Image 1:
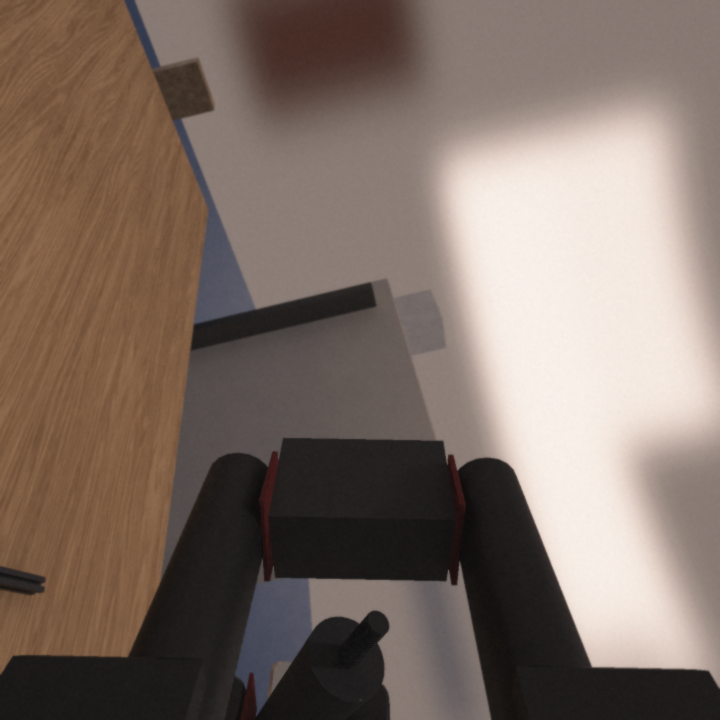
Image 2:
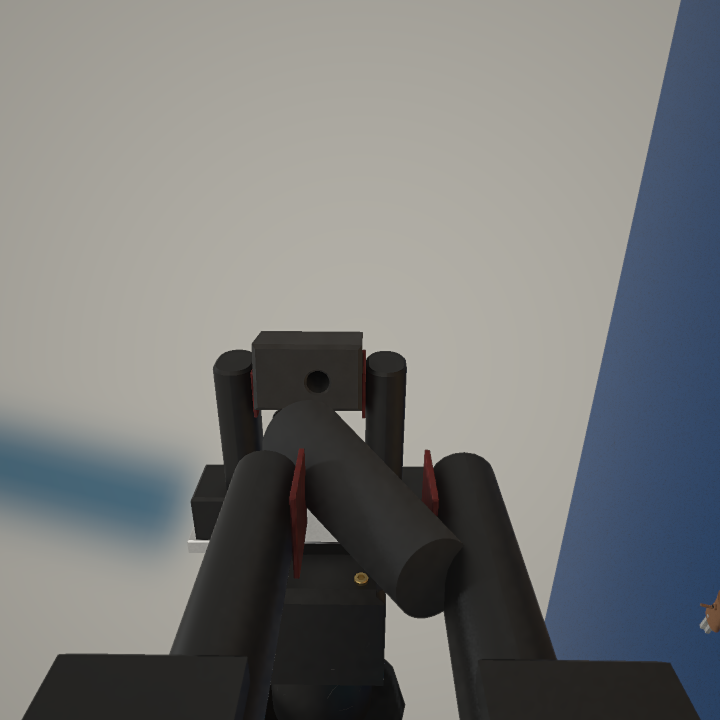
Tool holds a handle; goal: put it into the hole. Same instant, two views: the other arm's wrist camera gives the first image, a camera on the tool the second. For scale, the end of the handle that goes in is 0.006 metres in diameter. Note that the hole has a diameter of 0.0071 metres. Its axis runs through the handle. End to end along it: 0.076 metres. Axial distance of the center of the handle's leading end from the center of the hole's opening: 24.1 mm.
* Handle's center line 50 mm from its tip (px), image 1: [293, 717]
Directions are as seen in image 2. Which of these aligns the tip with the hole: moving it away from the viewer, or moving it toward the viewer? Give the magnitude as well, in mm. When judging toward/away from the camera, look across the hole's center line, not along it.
Toward, 4.4 mm
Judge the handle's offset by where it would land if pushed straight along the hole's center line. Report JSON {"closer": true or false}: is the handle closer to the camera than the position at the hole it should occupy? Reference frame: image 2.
{"closer": false}
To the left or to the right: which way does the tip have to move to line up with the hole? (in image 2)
Right
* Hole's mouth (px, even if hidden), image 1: [346, 543]
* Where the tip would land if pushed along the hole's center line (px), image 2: [293, 389]
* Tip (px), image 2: [282, 418]
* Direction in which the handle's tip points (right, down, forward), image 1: [0.45, -0.74, -0.50]
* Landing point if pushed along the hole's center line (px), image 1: [381, 553]
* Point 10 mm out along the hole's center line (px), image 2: [314, 393]
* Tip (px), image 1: [378, 621]
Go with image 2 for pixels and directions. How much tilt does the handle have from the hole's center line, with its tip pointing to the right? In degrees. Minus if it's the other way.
-25
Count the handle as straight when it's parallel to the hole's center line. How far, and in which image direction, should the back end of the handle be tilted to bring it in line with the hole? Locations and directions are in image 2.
25° to the left
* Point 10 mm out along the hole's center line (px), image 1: [346, 574]
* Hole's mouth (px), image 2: [317, 382]
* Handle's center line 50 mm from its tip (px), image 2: [363, 503]
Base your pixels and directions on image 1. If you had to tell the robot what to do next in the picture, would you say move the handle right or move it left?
I'd say move it left.
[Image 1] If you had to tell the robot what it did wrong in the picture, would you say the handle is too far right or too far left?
I'd say it's too far right.
